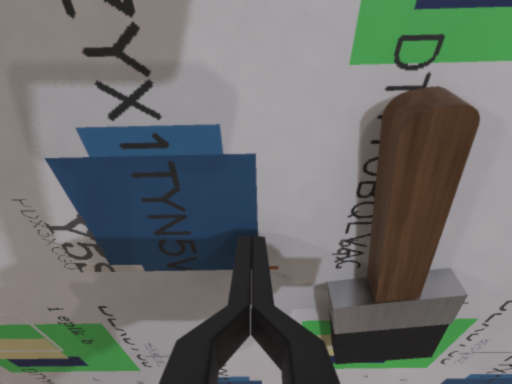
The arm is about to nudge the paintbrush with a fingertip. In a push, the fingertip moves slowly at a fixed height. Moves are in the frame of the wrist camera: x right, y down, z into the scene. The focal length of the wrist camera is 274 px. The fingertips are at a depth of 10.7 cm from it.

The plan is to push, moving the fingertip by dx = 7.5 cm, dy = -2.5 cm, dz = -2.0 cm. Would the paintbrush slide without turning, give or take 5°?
No.

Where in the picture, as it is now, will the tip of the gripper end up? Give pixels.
[487, 192]

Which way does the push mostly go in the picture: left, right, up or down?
right

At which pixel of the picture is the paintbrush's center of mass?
[390, 297]
